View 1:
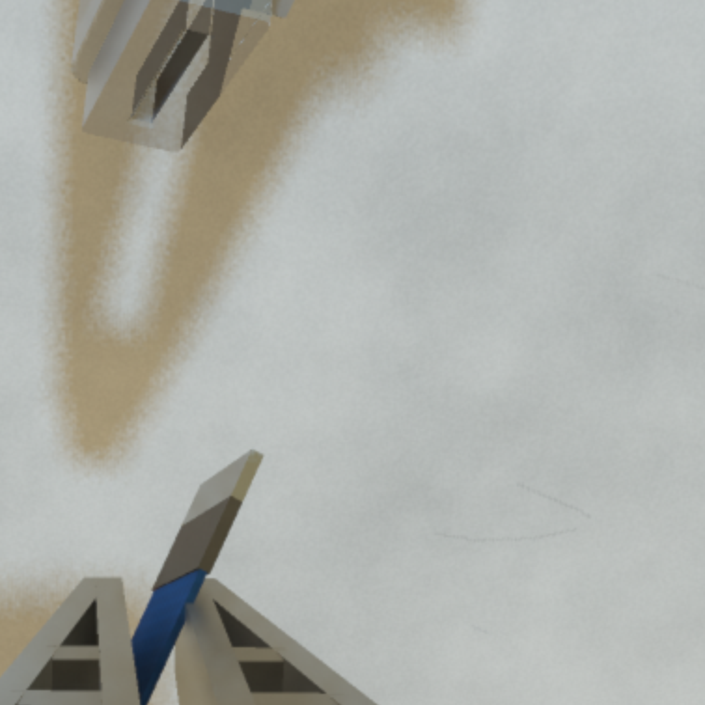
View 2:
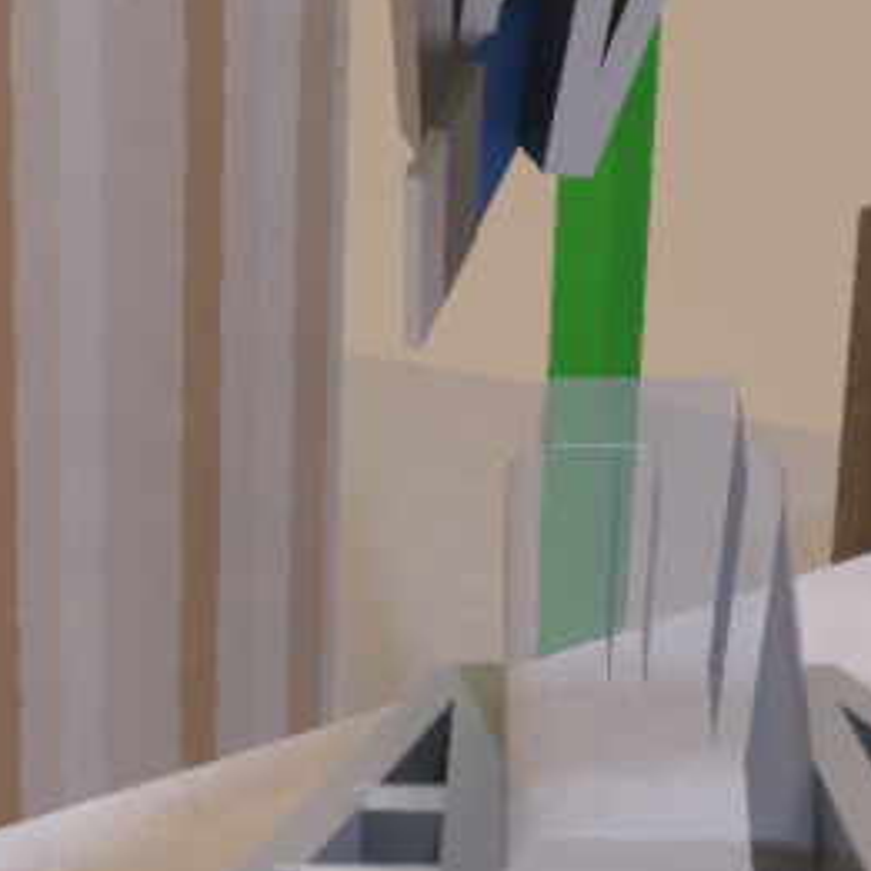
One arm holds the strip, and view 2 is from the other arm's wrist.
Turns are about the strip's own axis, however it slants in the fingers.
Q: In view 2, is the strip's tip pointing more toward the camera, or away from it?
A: toward

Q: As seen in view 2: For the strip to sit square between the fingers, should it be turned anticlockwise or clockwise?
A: clockwise
